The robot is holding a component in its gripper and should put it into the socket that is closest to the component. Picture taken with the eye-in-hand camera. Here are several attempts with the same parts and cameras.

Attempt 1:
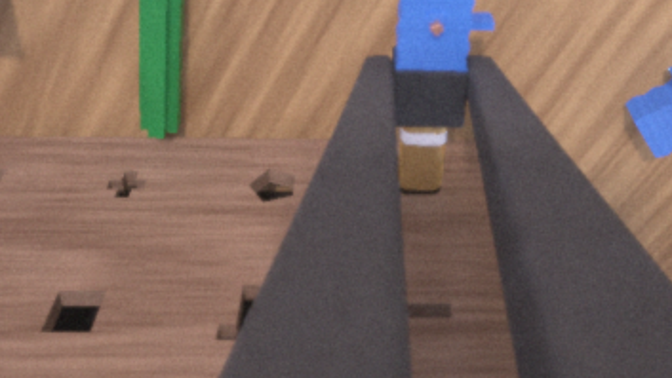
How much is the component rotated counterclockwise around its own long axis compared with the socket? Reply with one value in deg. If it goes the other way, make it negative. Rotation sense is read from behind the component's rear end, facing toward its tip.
0
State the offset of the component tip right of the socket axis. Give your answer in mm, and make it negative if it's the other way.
0.2
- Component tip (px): (419, 181)

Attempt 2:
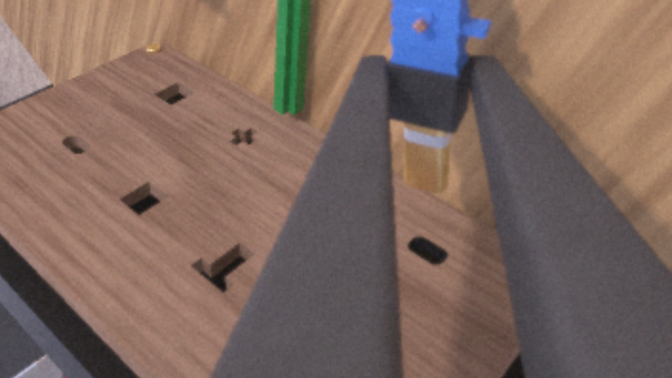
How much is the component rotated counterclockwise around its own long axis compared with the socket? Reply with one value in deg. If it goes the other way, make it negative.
18
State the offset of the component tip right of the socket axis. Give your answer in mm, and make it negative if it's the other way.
-1.2
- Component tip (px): (426, 182)

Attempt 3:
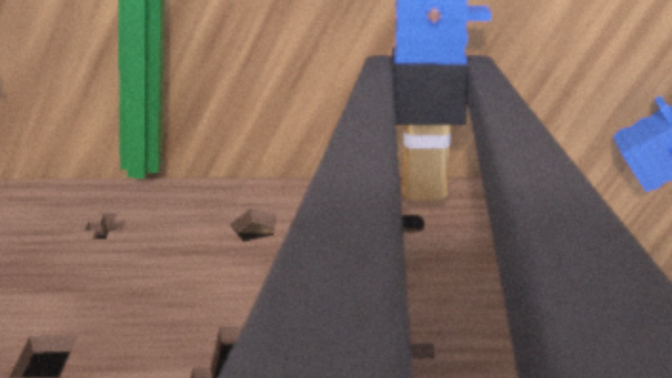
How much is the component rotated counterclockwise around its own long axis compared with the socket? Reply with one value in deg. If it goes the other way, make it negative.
0
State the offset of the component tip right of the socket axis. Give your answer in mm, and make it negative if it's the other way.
4.8
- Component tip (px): (424, 193)

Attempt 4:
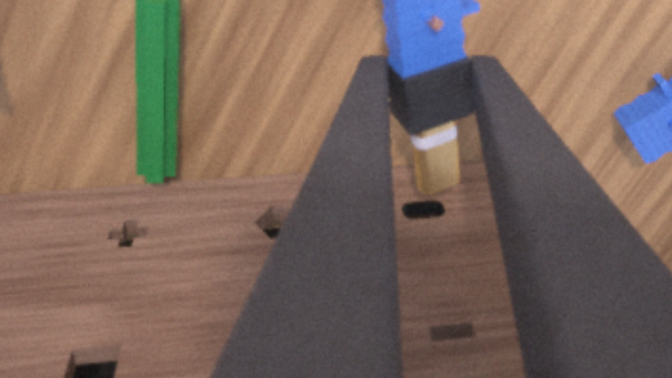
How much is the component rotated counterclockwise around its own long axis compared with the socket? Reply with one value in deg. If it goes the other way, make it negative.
17
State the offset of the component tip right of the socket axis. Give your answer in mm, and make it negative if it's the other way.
3.2
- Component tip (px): (438, 183)

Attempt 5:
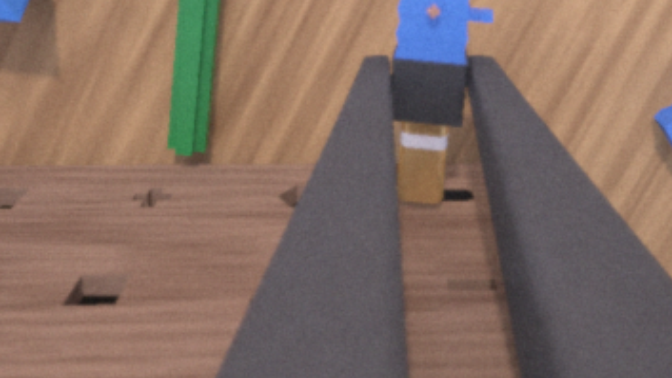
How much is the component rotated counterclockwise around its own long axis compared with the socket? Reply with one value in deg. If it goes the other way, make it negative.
-8
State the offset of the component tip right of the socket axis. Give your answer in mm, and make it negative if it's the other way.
-7.1
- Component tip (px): (419, 196)

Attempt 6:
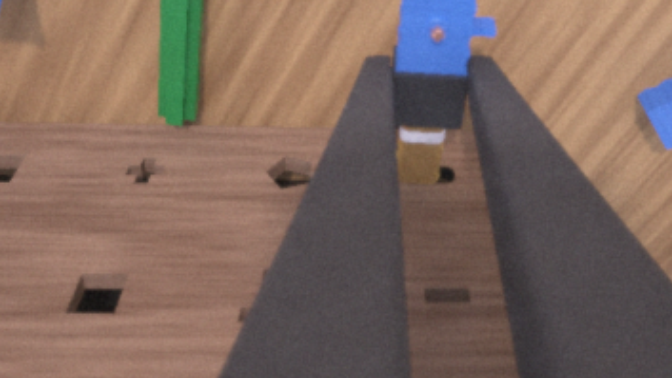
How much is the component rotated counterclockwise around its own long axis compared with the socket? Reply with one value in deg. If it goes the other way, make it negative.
-2
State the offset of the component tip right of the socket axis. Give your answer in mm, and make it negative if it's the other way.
-4.0
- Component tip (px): (416, 175)
